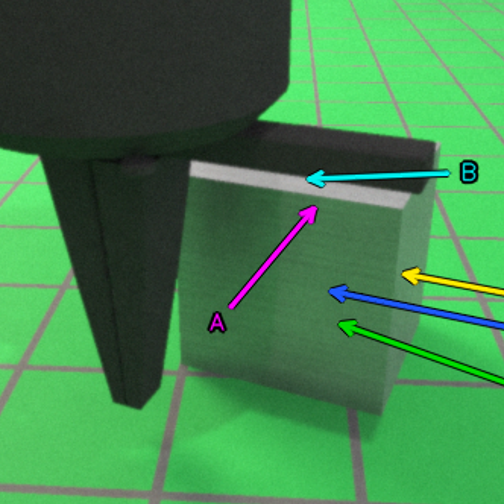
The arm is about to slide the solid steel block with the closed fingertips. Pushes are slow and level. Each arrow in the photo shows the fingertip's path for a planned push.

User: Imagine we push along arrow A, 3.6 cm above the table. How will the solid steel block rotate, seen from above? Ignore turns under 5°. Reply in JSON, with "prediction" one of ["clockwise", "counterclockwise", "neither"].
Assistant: {"prediction": "neither"}
